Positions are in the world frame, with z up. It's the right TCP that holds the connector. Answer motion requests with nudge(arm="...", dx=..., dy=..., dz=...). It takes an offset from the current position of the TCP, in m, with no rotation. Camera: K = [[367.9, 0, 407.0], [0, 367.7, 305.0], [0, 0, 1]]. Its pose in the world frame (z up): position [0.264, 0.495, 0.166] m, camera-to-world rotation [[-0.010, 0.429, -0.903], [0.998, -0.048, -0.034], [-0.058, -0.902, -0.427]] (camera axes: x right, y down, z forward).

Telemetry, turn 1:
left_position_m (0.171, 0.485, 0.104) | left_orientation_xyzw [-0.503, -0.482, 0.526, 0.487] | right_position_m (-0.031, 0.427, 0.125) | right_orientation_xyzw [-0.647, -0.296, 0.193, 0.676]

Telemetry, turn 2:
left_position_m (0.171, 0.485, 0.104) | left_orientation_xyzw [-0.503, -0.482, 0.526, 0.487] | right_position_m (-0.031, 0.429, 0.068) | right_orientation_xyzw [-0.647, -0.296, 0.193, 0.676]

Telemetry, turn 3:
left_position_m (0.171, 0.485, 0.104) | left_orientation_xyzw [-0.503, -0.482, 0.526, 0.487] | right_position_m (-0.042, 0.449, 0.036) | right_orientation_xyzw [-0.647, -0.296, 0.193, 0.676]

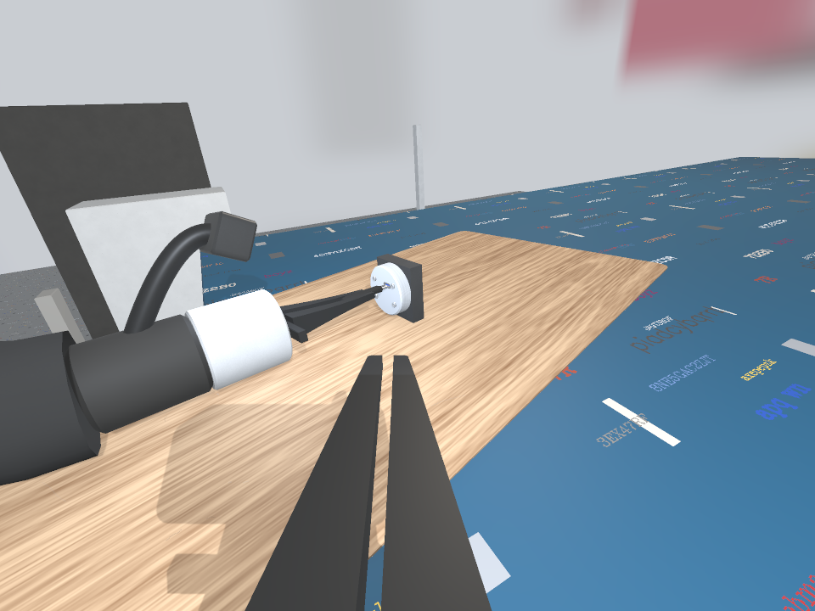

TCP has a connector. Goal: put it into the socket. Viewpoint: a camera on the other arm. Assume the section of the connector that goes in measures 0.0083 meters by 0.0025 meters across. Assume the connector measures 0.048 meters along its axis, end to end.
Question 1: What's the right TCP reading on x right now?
-0.042 m
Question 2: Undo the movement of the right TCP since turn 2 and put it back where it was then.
nudge(arm="right", dx=0.011, dy=-0.020, dz=0.032)
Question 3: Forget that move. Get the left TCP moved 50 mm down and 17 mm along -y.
nudge(arm="left", dx=0.000, dy=-0.017, dz=-0.050)
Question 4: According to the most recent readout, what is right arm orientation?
[-0.647, -0.296, 0.193, 0.676]
